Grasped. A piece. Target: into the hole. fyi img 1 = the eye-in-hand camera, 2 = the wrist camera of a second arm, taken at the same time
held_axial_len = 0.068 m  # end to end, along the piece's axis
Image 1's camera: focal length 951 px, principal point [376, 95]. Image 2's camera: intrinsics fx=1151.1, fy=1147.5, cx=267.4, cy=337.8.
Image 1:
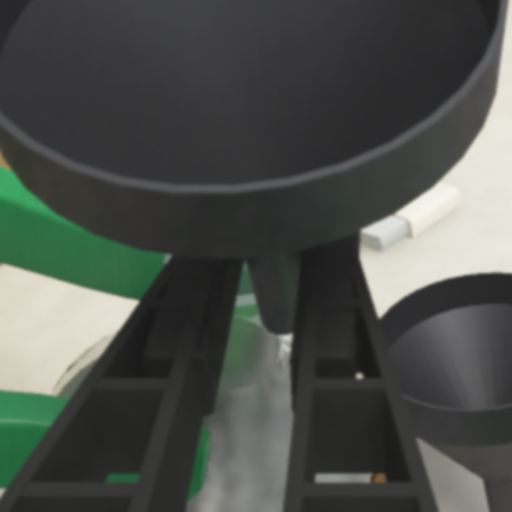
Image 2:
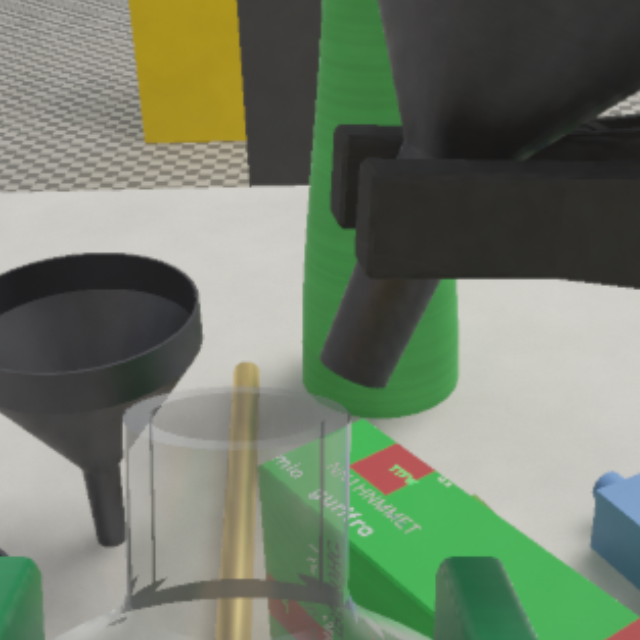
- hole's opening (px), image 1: [229, 264]
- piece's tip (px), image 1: [284, 313]
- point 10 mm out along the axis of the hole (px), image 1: [235, 215]
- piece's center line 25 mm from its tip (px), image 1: [271, 220]
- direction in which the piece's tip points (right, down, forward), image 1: [0.00, 0.69, 0.73]
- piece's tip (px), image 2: [353, 370]
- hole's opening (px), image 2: [236, 415]
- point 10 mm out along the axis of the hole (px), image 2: [236, 312]
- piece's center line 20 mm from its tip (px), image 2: [432, 196]
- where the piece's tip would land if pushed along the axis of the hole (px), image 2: [352, 384]
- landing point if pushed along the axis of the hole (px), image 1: [283, 321]

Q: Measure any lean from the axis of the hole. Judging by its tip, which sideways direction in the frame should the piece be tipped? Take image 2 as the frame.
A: Right

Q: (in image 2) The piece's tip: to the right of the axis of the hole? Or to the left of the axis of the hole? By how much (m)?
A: right, 0.0116 m

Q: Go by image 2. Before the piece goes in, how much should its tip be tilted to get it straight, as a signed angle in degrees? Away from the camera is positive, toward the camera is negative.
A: -6.4°

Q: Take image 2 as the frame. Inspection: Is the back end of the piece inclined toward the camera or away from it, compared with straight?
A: The back end is inclined 6.4° toward the camera.

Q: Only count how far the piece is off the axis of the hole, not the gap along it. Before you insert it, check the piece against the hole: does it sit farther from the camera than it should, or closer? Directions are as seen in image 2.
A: Farther
